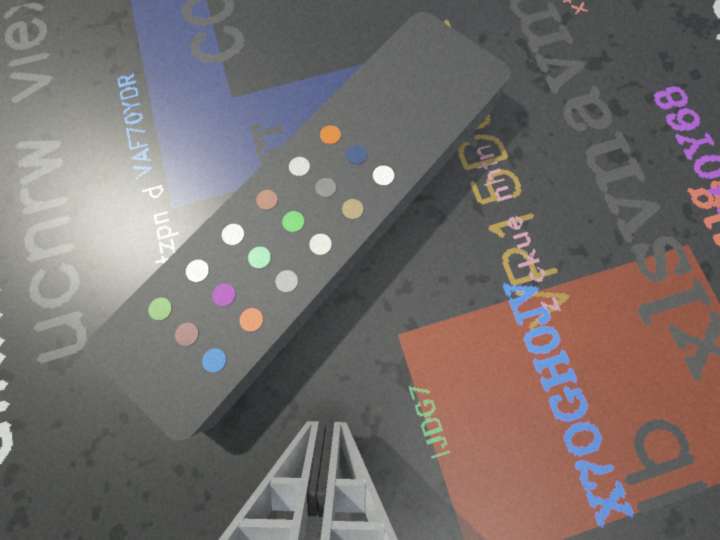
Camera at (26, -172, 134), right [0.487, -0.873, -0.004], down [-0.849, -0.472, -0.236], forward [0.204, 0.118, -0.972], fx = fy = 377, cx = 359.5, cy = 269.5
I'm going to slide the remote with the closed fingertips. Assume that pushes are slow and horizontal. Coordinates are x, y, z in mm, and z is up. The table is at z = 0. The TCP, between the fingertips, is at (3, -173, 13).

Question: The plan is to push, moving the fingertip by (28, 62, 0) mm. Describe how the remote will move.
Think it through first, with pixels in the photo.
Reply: The push goes from (326, 432) to (210, 256).
In the photo, it goes mostly up.
The center of mass is at (320, 206). Projected to the push's height, it's at (319, 201).
The push's line passes left of the center of mass.
Pushing up, left of the center of mass, turns it clockwise.
Answer: It slides, and turns clockwise by about 25° (seen from above).

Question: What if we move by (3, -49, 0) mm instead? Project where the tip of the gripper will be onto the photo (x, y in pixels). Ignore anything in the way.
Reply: (479, 512)

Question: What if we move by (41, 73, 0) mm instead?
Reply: (205, 209)

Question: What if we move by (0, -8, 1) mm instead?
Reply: (350, 447)
